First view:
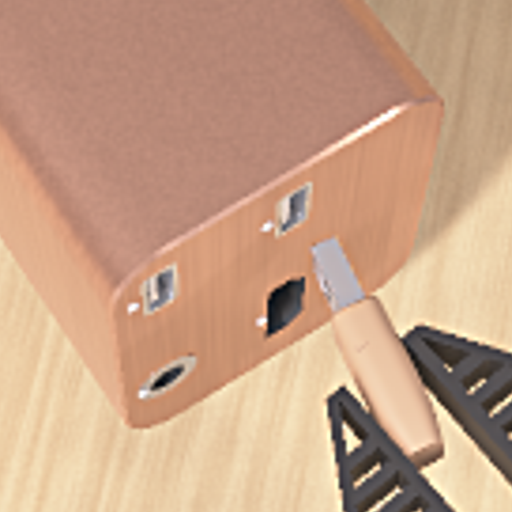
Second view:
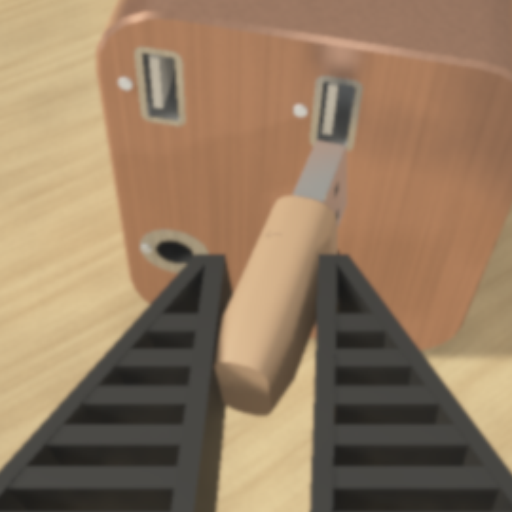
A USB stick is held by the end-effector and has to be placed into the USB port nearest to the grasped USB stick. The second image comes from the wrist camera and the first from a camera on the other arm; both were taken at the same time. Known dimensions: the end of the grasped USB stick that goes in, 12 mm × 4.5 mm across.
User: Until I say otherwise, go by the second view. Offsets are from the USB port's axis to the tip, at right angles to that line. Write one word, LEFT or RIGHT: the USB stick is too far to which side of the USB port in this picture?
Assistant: RIGHT
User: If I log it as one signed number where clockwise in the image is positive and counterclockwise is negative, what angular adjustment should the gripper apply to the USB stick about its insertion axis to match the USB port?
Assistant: 7°
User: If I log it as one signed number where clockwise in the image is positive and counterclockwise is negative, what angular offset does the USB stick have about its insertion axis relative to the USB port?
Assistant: -7°
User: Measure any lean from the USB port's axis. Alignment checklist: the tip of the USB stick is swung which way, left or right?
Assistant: right
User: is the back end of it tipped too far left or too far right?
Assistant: left
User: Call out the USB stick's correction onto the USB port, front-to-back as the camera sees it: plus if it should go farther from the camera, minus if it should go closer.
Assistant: -3 mm
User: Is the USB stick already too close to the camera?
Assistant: No
